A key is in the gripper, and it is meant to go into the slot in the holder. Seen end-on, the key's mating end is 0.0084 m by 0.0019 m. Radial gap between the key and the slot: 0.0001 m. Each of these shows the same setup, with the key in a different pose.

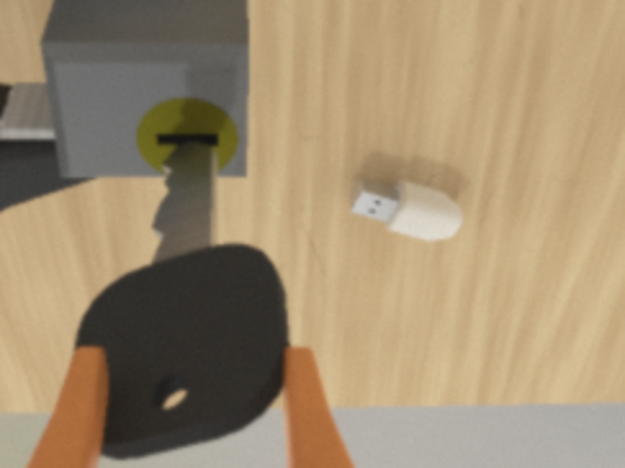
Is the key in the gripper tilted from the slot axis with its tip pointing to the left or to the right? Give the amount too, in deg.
0.0°
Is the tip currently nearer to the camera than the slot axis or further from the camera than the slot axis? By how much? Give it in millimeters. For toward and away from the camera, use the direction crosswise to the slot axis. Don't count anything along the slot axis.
1 mm further
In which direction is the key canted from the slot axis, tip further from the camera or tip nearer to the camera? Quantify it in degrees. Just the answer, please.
1.1° further
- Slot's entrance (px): (187, 139)
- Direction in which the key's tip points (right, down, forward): [-0.01, -0.63, 0.78]

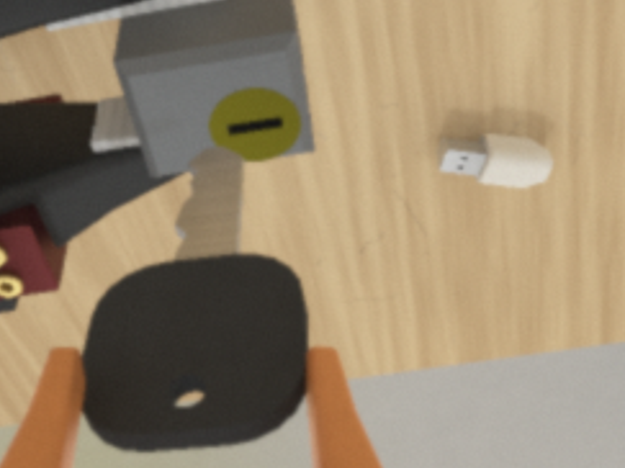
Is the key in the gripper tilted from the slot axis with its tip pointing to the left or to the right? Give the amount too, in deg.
3.0° right
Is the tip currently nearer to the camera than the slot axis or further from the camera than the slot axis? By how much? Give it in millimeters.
4 mm nearer
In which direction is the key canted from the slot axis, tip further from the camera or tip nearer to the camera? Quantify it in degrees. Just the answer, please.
2.8° further
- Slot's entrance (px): (255, 125)
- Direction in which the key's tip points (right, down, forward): [0.05, -0.61, 0.79]

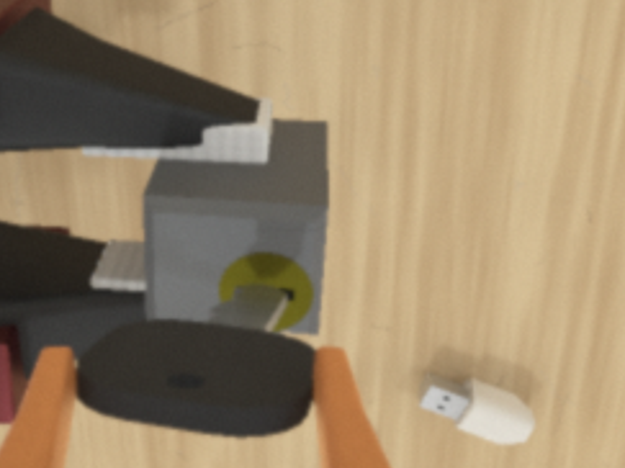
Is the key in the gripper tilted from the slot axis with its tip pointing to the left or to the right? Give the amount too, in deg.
8.7° right
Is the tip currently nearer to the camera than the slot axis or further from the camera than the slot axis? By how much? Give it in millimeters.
2 mm nearer
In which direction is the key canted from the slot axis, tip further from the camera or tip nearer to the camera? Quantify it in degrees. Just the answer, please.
17.9° further
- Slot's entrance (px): (265, 292)
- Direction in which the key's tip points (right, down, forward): [0.22, -0.12, 0.97]

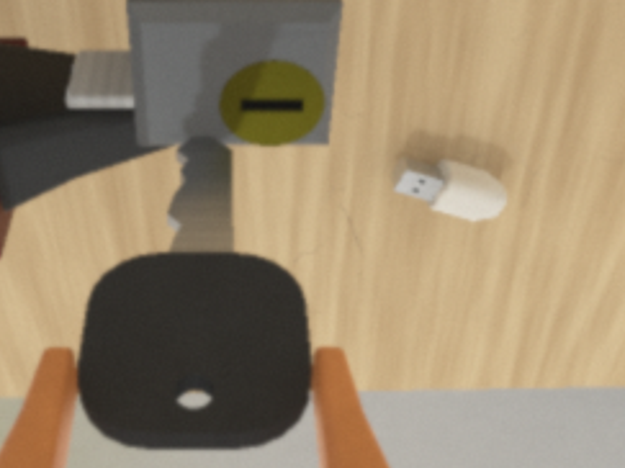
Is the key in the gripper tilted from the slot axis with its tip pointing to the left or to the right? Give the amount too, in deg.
0.0°
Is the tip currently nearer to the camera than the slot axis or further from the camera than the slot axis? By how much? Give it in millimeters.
6 mm further
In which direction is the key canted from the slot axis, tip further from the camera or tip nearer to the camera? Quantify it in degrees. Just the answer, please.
0.0°
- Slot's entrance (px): (271, 104)
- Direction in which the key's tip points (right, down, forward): [-0.01, -0.65, 0.76]

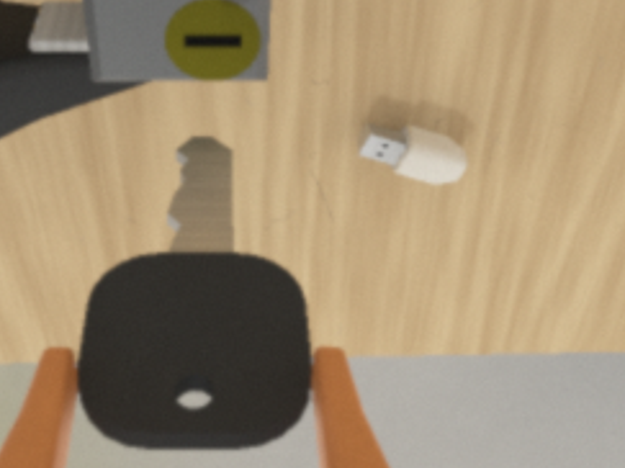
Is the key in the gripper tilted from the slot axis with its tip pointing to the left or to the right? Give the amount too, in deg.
0.0°
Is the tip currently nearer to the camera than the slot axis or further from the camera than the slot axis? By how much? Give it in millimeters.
7 mm further
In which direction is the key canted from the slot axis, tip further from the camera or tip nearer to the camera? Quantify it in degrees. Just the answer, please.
0.0°
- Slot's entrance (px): (212, 40)
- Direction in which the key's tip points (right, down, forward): [-0.01, -0.65, 0.76]

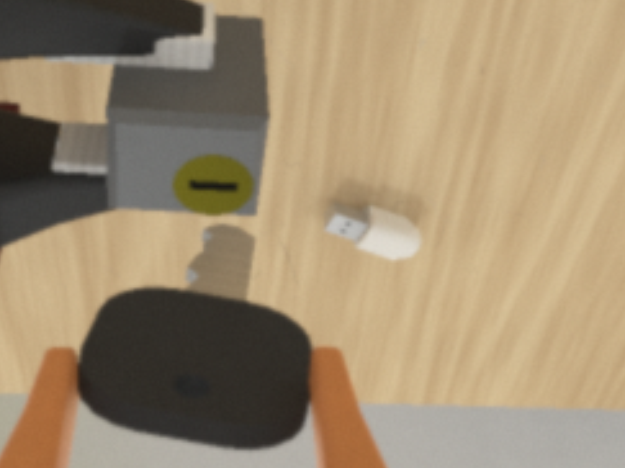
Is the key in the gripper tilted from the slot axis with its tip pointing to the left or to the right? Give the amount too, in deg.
5.6° right
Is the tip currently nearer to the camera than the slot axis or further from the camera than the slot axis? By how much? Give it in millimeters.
12 mm nearer
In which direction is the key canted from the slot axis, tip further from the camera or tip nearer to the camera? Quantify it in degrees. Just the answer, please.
20.6° further
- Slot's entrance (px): (213, 186)
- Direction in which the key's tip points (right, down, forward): [0.09, -0.34, 0.94]

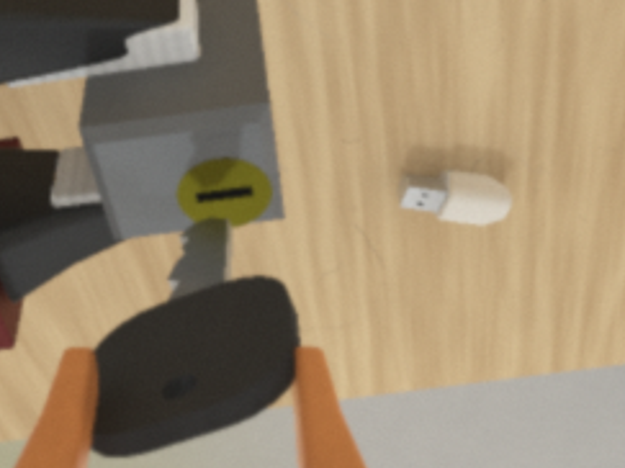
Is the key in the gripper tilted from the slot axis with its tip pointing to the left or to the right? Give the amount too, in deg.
2.8° right
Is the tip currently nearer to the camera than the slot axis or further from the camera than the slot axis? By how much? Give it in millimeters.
2 mm further
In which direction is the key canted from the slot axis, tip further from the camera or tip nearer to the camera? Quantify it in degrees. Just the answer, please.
20.2° further
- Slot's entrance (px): (224, 194)
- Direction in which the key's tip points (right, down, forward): [0.02, -0.36, 0.93]
